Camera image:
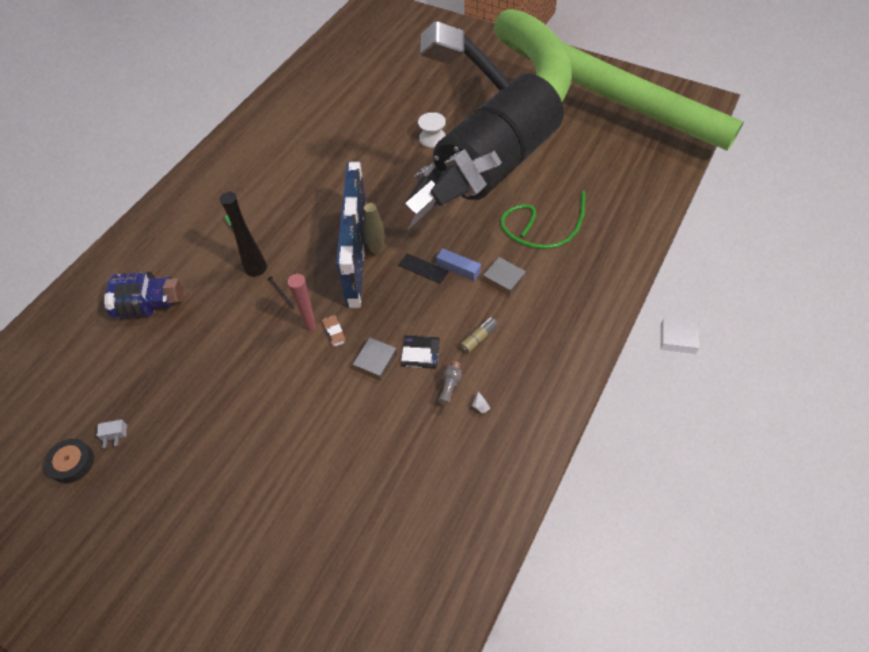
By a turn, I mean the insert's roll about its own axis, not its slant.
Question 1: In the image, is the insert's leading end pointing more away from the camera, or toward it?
toward

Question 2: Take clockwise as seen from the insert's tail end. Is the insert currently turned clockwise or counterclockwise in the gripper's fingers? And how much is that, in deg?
clockwise, 24°

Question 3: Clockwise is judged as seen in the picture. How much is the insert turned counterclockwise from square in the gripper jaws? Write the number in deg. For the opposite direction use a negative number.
24

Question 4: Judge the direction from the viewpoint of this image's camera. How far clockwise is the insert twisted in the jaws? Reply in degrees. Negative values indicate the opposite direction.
-24
